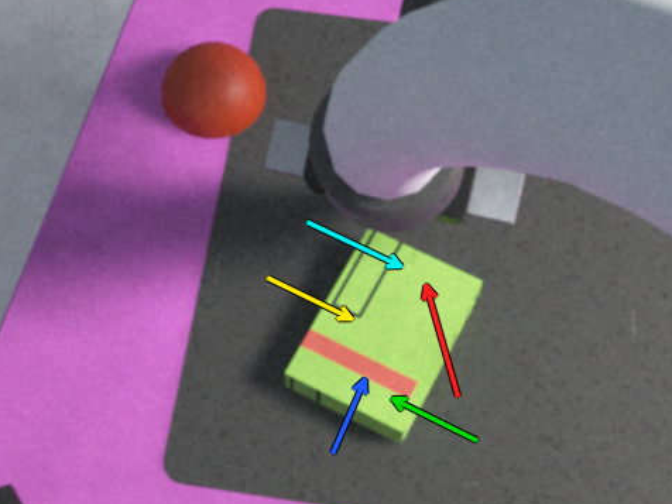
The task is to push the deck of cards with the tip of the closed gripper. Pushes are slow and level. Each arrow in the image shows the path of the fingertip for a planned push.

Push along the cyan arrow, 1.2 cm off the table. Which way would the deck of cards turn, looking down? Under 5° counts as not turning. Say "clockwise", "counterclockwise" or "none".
clockwise
